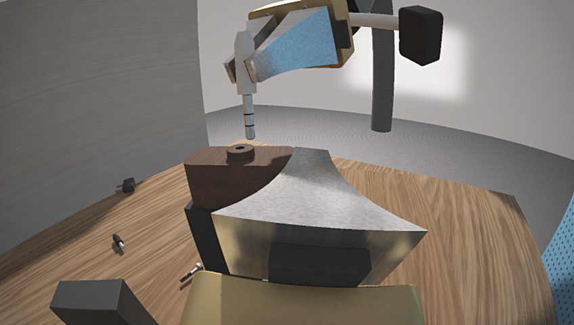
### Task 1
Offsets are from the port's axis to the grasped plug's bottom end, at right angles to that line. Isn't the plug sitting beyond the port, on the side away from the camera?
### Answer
No
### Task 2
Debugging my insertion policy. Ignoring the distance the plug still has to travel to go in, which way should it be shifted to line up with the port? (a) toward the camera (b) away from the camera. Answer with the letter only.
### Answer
b
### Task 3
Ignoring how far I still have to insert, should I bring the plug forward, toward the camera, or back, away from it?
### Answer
I should bring it back.
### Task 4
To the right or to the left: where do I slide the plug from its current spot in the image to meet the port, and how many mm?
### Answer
To the left, 7.9 mm
